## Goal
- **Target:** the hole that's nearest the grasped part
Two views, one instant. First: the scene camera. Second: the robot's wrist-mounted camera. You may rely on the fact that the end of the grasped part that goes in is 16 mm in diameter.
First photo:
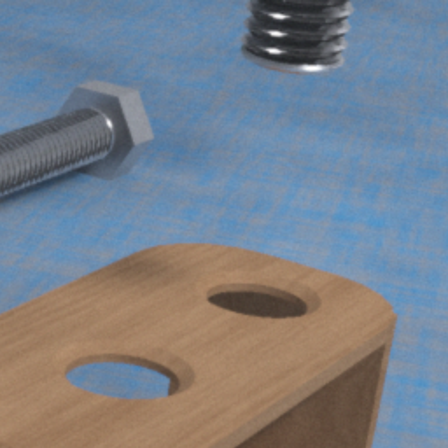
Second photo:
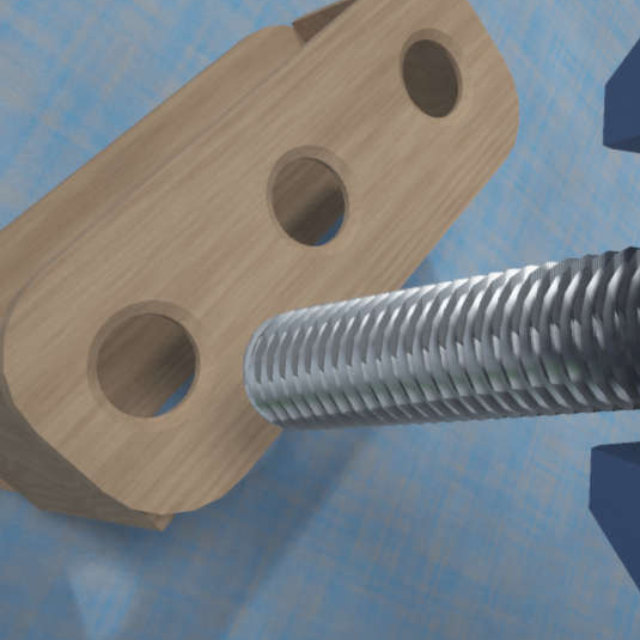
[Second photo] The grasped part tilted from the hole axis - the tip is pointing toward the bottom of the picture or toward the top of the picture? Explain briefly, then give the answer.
Tip at [294, 370]
50 mm back along its center line: [590, 333]
If it were straight, that would be at [587, 362]
The difference has a component of 28.7 px toward the top of the picture
At about 10.13 px/mm, that's 28.7 / 10.13 = 2.8 mm
Its back end leans asin(2.8 / 50) = 3° that way, so its tip points toward the bottom of the picture
Answer: Down
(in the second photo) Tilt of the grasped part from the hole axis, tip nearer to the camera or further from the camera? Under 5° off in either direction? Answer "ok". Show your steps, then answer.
Tip at [294, 370]
50 mm back along its center line: [590, 333]
If it were straight, that would be at [587, 362]
The difference has a component of 4.5 px further from the camera
At about 6.51 px/mm, that's 4.5 / 6.51 = 0.7 mm
Its back end leans asin(0.7 / 50) = 1° that way, so its tip points nearer to the camera
Answer: ok
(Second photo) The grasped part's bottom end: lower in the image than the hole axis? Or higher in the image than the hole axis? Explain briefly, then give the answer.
Tip at [294, 370], hole at [154, 365]
Gap along the axis ≈ 37.2 mm
Pushed straight in, it lands at [154, 374]
Its miss has a component of 8.9 px toward the bottom of the picture
Scale that way ≈ 6.52 px/mm
Offset = 8.9 / 6.52 = 1.4 mm
Answer: Lower
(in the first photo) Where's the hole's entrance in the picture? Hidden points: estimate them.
[257, 293]
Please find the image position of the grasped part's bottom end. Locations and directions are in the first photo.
[291, 59]
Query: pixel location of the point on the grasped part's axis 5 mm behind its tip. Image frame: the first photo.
[296, 26]
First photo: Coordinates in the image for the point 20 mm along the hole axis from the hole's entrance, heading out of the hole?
[276, 172]
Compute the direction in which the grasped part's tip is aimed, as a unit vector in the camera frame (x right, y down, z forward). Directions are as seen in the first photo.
[-0.09, 0.87, 0.48]
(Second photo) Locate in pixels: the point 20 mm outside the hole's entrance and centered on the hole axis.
[224, 362]
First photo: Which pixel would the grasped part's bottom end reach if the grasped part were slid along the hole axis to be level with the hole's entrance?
[255, 290]
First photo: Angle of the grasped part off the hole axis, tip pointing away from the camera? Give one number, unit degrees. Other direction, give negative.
3
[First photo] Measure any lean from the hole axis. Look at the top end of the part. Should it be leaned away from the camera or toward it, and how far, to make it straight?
Away from the camera, 3 degrees
